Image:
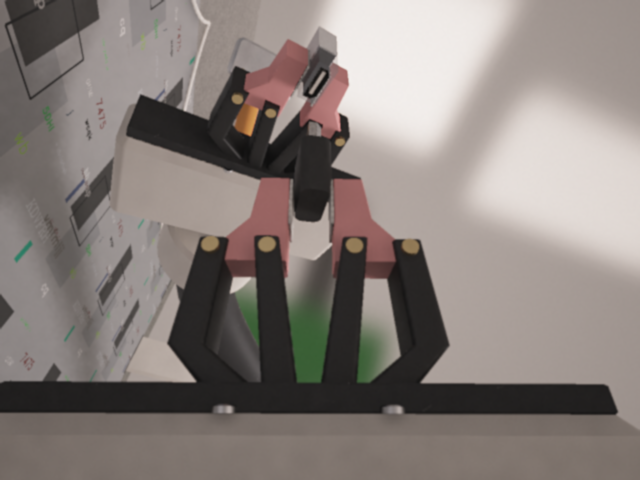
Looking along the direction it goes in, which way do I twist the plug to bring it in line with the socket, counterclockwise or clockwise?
Twist it 19.0° clockwise.
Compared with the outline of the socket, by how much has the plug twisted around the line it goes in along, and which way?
Anticlockwise, 19.0°.
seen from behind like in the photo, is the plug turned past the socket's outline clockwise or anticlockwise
anticlockwise
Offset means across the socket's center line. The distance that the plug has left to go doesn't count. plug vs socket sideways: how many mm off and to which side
2 mm, left
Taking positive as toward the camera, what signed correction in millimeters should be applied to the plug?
+1 mm
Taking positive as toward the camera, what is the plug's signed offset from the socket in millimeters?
-1 mm
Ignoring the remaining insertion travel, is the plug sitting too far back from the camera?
Yes.
